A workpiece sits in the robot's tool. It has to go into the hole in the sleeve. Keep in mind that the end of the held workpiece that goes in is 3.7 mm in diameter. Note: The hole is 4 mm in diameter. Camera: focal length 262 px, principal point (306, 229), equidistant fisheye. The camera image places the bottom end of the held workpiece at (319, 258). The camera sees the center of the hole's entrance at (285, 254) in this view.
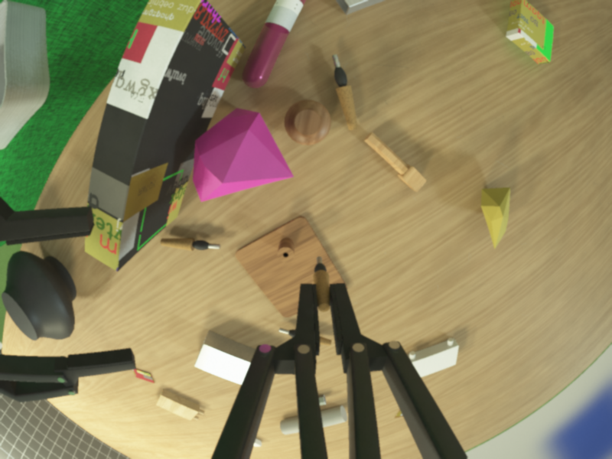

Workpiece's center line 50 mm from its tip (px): (323, 305)
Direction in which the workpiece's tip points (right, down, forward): [-0.01, -0.40, 0.92]
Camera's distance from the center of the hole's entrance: 18.4 cm
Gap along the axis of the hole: 5.0 mm
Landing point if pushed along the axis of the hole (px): (318, 254)
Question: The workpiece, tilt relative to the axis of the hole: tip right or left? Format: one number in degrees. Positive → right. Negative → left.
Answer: 0
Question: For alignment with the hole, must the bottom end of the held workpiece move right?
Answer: No
